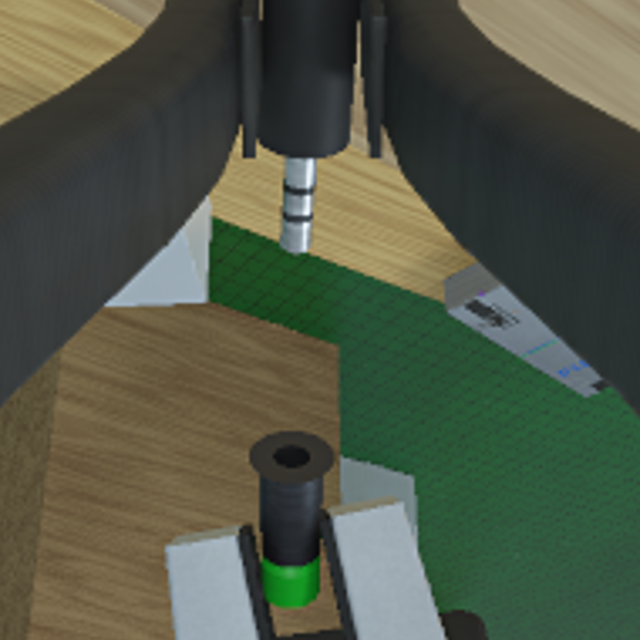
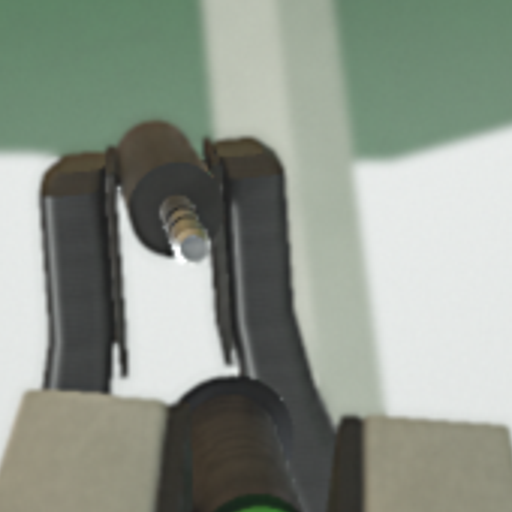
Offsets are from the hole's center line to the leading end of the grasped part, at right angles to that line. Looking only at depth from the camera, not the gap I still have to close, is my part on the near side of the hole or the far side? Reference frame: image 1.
It's on the far side.
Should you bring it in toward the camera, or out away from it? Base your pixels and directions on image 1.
In toward the camera
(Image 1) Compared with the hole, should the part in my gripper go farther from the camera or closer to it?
It should go closer to the camera.
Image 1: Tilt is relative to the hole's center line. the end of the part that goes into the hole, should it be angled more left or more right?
right
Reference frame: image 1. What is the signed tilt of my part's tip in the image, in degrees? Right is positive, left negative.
-2.7°
